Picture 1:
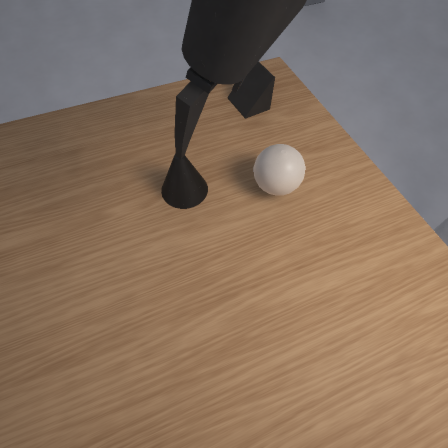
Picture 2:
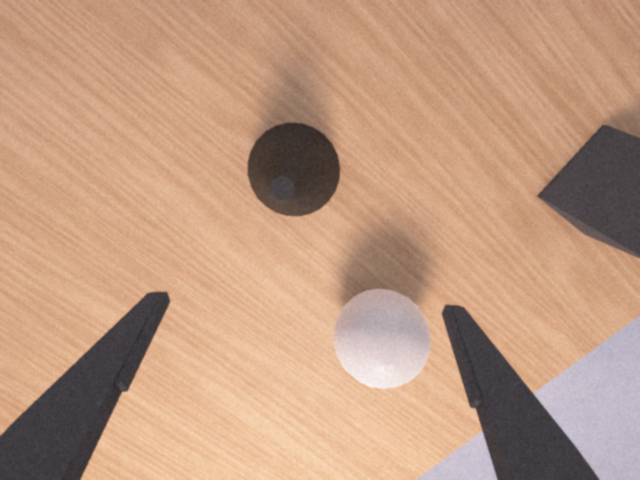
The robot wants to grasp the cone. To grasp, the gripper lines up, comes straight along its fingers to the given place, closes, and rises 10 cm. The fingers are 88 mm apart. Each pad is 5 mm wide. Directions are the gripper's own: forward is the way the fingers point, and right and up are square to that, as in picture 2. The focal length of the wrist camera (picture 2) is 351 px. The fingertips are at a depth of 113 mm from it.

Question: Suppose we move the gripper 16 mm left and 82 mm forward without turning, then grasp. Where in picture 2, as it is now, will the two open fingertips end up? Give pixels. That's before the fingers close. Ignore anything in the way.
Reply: [196, 173] and [370, 181]

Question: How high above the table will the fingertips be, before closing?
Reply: 21 mm

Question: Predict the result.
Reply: It's held firmly, and lifts cleanly.
